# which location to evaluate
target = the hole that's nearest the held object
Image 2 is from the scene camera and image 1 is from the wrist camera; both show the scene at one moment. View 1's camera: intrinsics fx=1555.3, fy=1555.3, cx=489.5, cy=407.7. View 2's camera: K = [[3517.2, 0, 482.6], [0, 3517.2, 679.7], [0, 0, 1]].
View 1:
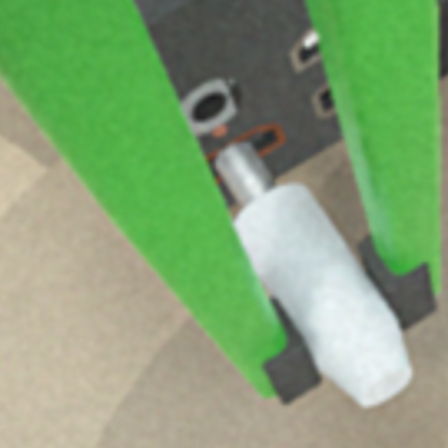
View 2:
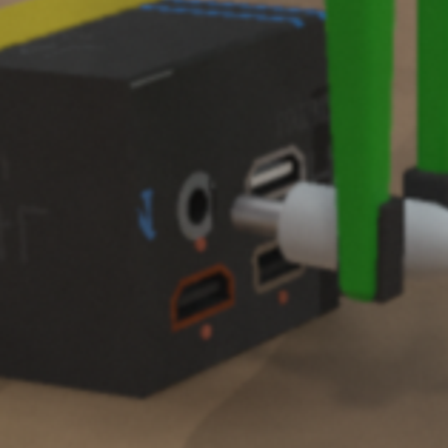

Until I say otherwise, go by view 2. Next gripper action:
Tilt the held object's rear end 2° up in the image, pivoting on its leading end. Move the held object 1.2 mm away from the camera. Then guide it straight in.
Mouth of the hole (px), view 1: (209, 107)
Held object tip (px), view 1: (230, 152)
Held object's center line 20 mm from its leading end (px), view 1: (306, 266)
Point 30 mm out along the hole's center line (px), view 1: (322, 269)
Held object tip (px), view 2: (238, 212)
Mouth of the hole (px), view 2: (197, 206)
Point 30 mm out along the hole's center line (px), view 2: (368, 226)
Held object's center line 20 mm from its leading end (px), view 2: (351, 231)
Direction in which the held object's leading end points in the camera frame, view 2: [-0.86, -0.20, 0.47]
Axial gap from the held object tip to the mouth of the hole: 8.1 mm
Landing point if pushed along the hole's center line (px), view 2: (192, 206)
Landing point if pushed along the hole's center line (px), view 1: (201, 110)
